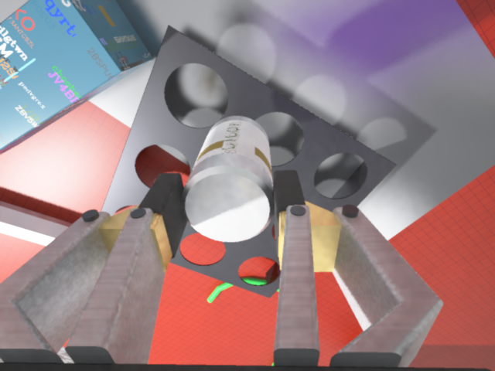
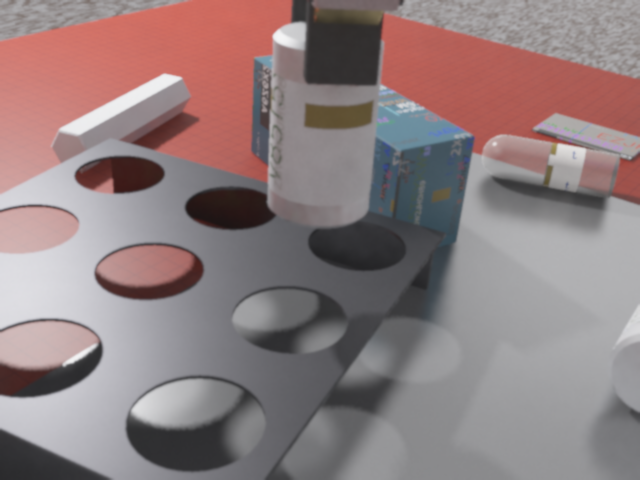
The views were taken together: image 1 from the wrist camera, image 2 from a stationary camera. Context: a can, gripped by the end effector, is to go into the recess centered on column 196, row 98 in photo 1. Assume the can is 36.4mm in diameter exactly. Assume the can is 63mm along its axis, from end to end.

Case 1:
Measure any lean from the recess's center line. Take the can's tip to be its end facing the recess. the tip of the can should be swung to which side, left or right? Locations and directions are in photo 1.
left

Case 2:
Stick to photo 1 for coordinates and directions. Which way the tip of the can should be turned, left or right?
It should be turned to the left.

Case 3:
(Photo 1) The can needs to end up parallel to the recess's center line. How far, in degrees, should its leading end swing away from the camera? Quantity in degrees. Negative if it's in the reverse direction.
1.1

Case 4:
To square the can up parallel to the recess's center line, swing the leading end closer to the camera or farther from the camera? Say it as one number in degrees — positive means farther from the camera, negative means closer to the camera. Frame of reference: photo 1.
1.1

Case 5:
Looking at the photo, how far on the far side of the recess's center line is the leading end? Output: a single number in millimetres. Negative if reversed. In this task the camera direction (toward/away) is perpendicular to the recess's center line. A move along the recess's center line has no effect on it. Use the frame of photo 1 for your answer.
11

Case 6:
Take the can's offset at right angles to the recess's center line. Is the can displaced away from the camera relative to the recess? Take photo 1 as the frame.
Yes

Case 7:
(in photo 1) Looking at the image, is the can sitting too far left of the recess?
No

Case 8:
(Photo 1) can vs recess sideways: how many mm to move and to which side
31 mm, left
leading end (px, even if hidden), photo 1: (237, 145)
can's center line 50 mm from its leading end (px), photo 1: (230, 191)
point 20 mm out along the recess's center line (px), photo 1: (191, 106)
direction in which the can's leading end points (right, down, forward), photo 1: [0.03, -0.52, 0.85]
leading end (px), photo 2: (317, 208)
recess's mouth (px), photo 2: (357, 244)
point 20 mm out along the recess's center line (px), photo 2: (361, 201)
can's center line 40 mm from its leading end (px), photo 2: (324, 102)
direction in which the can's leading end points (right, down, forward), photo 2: [-0.06, 0.88, 0.46]
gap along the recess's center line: 30 mm
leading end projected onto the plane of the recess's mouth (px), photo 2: (312, 278)
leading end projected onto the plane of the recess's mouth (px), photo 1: (238, 128)

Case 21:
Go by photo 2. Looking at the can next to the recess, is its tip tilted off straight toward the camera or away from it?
Its tip is tilted off toward the camera.

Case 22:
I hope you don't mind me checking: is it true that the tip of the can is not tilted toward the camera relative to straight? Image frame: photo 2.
No

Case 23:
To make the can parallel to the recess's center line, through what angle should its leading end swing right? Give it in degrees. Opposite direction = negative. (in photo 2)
-0.6
